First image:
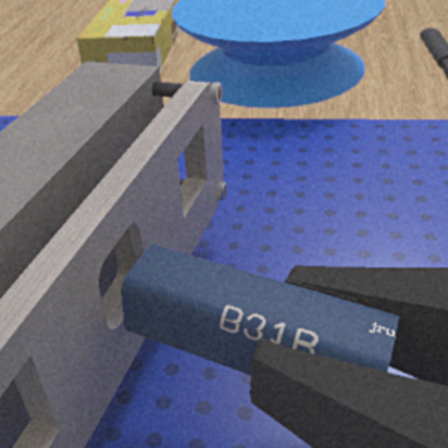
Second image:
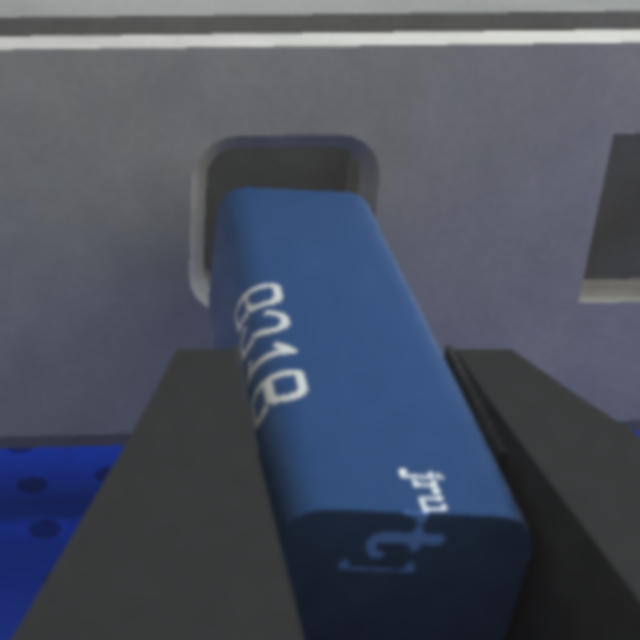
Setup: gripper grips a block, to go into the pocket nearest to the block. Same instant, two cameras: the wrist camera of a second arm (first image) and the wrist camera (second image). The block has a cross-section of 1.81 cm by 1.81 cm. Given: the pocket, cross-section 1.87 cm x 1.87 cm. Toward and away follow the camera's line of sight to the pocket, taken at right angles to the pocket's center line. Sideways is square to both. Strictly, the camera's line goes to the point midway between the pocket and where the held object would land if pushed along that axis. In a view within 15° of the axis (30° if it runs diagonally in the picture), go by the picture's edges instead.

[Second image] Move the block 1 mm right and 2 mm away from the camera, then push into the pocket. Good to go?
No. That move goes the wrong way. Swing the block's tail end 4 degrees right and 2 degrees toward the camera, pivoting on its tip. Roll it 3 degrees counterclockwise, as seen from its tail end. Move the block 1 mm right and 2 mm toward the camera. Then push it straight in.
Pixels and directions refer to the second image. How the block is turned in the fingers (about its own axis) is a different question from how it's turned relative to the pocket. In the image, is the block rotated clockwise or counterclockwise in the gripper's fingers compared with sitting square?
clockwise
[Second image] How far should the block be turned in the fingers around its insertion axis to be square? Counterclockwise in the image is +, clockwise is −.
3°
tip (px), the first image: (139, 286)
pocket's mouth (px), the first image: (124, 275)
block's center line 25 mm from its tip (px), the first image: (232, 317)
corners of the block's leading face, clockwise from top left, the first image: (154, 239), (156, 290), (124, 335), (119, 283)
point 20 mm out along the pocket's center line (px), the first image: (197, 292)
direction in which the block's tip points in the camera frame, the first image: [-0.90, -0.24, 0.37]
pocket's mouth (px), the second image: (282, 227)
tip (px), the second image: (287, 260)
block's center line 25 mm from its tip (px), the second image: (318, 365)
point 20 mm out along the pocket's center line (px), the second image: (316, 290)
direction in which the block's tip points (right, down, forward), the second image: [0.00, -0.53, 0.85]
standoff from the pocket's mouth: 4 mm
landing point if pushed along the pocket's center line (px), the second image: (281, 248)
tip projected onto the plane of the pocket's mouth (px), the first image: (126, 283)
